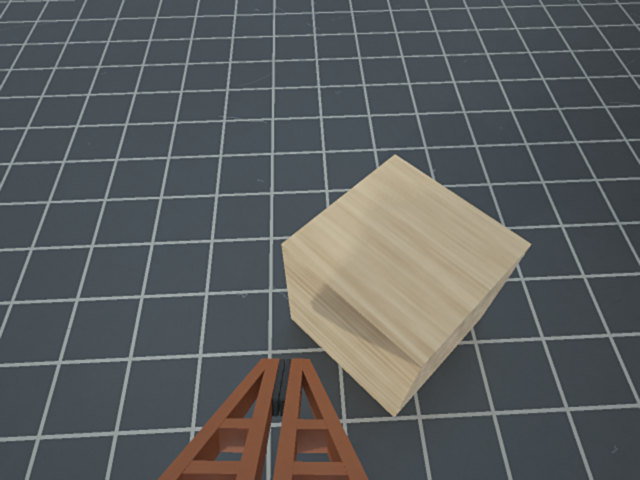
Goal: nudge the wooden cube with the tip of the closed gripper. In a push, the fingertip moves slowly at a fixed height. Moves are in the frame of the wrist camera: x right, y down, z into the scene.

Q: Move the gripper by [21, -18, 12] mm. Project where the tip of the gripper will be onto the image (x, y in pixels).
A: [359, 292]

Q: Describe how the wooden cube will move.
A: It slides along with almost no turn.

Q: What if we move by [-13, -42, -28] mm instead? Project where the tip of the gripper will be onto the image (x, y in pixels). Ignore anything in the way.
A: [213, 197]

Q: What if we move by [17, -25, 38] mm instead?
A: [343, 264]

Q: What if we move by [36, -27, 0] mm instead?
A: [421, 265]

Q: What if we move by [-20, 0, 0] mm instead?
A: [211, 366]

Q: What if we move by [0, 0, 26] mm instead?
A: [291, 344]

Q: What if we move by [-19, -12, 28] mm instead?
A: [235, 307]

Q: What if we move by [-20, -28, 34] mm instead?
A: [236, 255]
